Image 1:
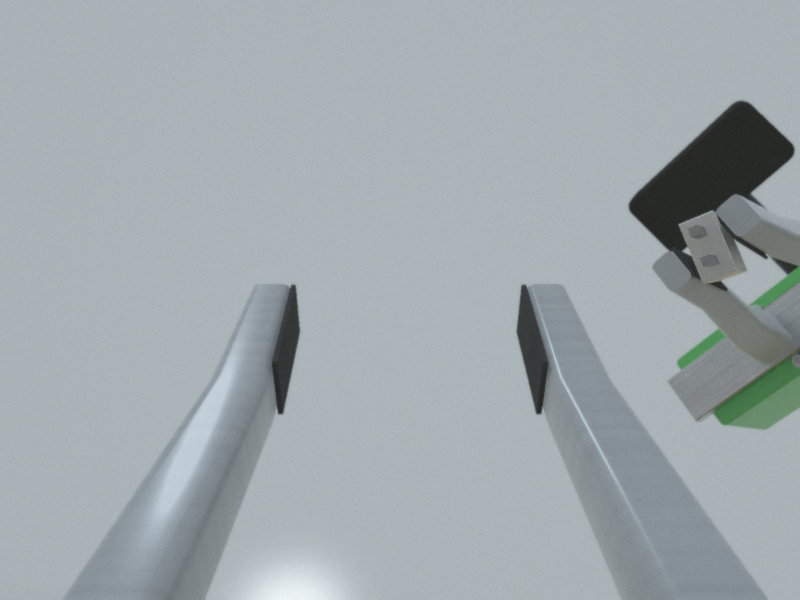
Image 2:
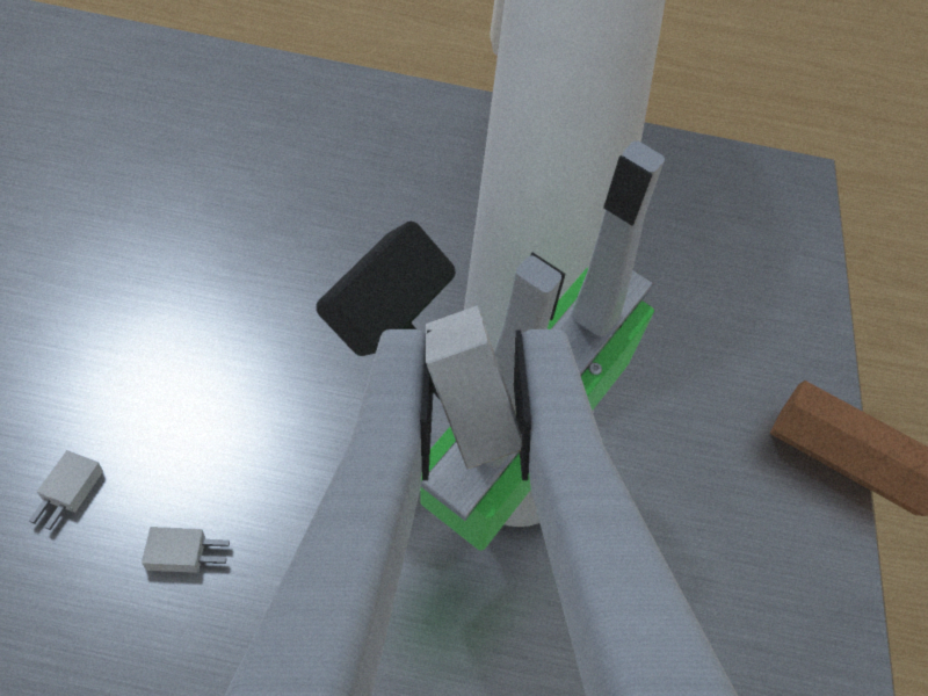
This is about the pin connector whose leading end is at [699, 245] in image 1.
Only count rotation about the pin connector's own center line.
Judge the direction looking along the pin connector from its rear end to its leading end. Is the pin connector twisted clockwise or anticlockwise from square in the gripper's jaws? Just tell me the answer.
anticlockwise
